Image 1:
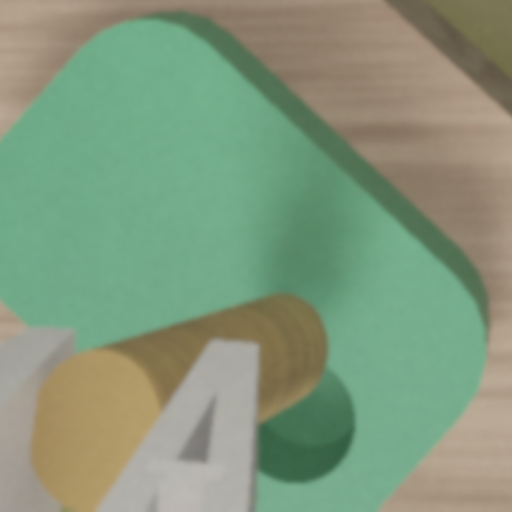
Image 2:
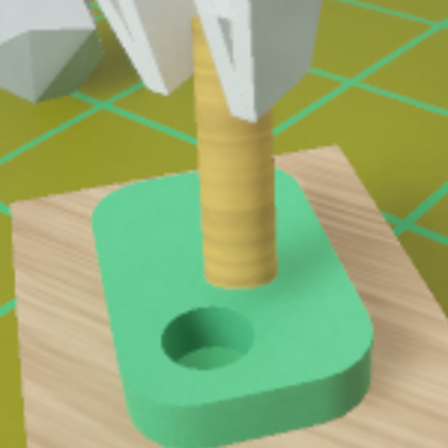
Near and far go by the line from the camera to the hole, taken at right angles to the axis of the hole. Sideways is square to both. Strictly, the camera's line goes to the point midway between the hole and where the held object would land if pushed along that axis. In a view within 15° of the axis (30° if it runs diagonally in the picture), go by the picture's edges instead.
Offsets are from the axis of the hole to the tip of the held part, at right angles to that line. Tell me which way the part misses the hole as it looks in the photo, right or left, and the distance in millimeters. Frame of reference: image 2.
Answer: Right, 7 millimeters

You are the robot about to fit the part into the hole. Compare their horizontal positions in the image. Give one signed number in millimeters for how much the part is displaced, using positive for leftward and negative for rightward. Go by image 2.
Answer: -7 mm

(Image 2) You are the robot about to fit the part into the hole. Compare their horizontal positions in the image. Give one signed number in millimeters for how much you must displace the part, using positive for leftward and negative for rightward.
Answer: +7 mm

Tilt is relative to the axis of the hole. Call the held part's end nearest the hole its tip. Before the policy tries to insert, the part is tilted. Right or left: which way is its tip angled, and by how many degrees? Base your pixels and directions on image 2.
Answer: Left, 2 degrees

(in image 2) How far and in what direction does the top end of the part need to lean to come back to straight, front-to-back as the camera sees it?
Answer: 16° toward the camera

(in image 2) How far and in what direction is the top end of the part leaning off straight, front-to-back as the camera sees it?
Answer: 16° away from the camera

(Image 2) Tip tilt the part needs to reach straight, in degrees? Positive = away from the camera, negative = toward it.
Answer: +16°

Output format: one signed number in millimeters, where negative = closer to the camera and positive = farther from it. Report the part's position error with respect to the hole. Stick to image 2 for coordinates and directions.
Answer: 9
